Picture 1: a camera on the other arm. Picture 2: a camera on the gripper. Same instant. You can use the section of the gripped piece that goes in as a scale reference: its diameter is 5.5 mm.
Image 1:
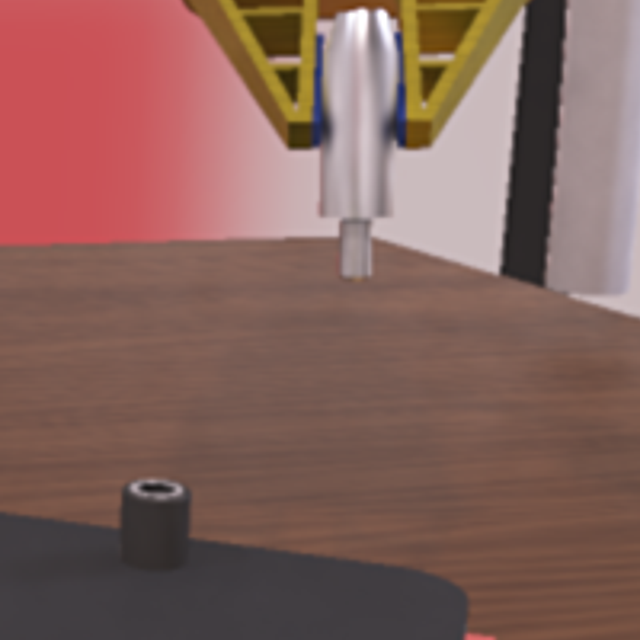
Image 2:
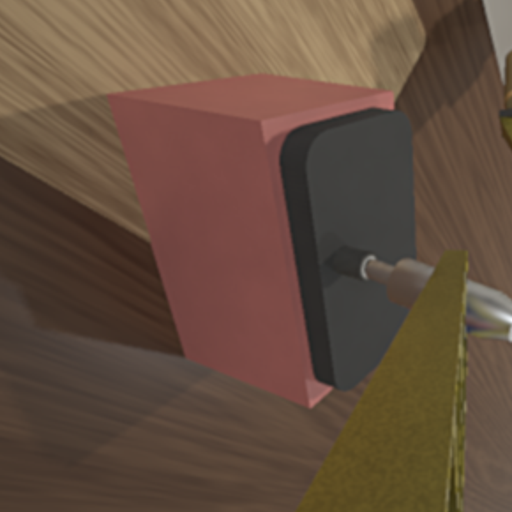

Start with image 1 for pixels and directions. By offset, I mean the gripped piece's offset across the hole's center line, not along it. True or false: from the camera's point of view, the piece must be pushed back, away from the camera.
False
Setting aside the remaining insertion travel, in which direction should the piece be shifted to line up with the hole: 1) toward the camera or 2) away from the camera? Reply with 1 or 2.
1
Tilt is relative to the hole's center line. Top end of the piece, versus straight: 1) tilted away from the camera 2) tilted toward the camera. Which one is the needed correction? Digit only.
2
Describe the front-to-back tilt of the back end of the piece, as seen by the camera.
Leaning away from the camera
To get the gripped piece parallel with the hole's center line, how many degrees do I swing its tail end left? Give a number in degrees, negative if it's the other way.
-2
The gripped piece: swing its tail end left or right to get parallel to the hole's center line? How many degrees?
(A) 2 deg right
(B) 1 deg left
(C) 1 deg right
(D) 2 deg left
A
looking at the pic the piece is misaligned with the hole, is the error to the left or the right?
to the right
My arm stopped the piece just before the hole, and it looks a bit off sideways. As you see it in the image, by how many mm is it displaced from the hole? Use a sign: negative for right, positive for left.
-30 mm
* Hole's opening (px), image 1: (156, 489)
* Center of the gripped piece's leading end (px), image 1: (354, 280)
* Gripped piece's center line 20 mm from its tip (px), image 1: (357, 164)
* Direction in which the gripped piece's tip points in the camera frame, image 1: [0.01, 0.99, 0.14]
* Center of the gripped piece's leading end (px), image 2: (369, 267)
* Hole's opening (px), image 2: (369, 267)
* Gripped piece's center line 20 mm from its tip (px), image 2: (430, 291)
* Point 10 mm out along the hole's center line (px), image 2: (391, 273)
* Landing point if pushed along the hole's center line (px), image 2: (284, 244)
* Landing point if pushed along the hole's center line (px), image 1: (341, 446)
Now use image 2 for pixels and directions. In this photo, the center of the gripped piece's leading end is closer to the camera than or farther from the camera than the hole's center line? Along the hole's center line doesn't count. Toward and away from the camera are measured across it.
Closer
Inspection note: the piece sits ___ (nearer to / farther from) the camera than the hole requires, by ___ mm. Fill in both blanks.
Nearer to, 45 mm
